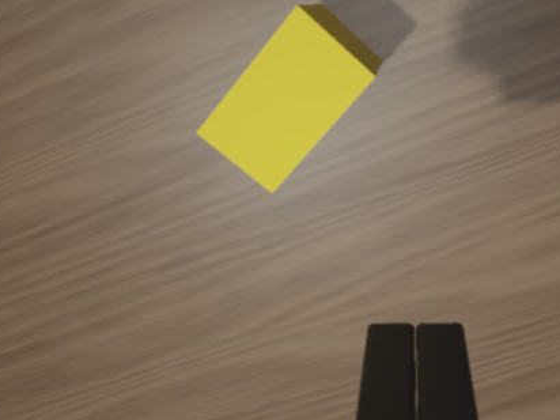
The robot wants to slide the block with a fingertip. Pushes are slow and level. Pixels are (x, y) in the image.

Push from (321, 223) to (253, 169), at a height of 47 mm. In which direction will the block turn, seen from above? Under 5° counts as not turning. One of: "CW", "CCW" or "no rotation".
CW
